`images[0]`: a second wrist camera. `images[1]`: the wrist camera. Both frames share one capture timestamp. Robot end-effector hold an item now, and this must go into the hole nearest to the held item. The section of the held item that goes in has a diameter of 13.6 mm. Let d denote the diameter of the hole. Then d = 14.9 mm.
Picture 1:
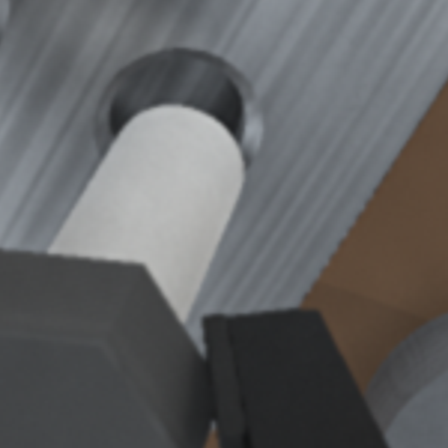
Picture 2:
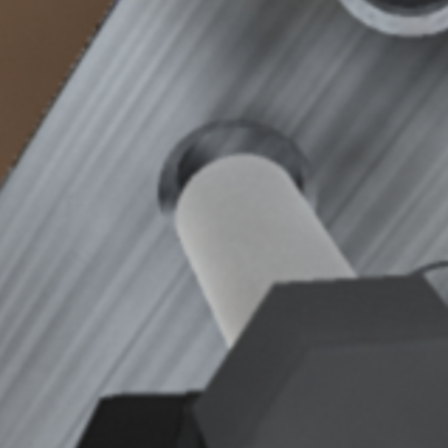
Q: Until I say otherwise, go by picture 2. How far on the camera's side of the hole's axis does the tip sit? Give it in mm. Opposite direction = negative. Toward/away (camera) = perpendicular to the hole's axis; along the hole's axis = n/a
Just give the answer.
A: 1.1
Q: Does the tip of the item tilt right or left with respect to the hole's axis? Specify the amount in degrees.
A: 17 degrees left
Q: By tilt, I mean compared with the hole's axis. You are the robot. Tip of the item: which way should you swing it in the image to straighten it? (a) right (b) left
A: a
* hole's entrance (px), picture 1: x=178, y=127
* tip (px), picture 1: x=178, y=166
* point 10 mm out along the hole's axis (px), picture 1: x=186, y=166
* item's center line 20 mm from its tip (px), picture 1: x=129, y=261
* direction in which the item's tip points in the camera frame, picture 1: [0.30, -0.53, 0.79]
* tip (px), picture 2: x=238, y=213
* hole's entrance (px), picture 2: x=237, y=194
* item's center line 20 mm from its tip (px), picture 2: x=284, y=296
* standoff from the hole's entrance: 7.6 mm
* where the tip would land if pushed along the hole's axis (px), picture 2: x=243, y=186
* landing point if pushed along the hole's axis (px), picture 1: x=172, y=136
